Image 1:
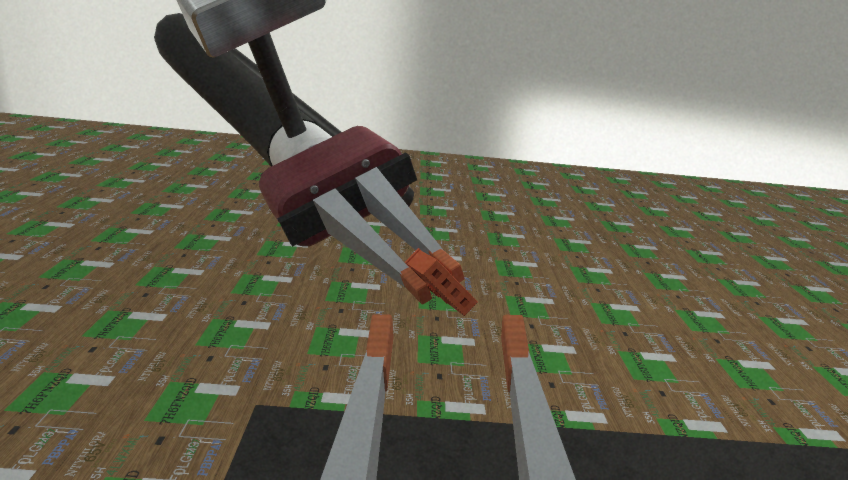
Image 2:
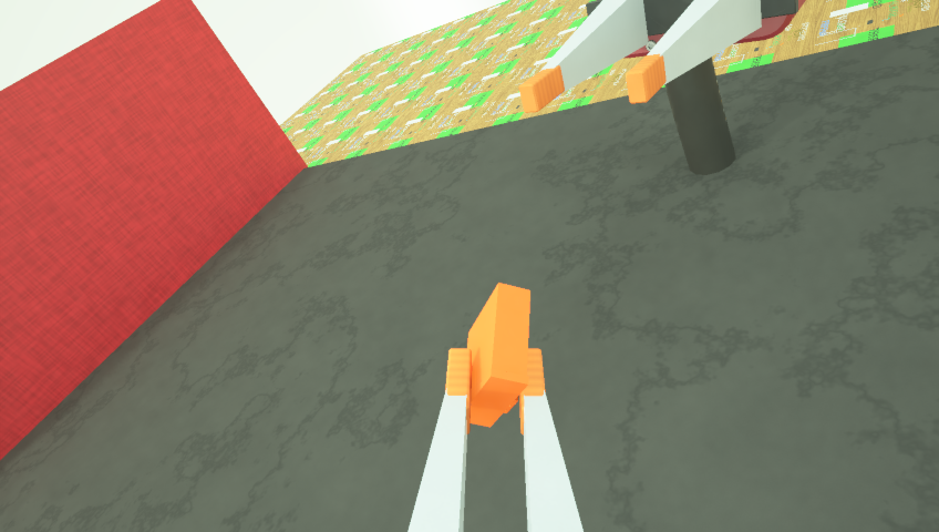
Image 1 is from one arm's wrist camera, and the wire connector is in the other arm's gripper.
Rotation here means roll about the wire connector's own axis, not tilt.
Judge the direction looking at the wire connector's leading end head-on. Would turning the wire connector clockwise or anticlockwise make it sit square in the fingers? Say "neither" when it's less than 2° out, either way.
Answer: Clockwise

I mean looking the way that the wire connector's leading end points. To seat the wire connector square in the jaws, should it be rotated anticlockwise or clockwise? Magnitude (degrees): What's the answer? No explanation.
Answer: Anticlockwise, 18°

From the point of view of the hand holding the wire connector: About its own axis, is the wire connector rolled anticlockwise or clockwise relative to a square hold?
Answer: Clockwise
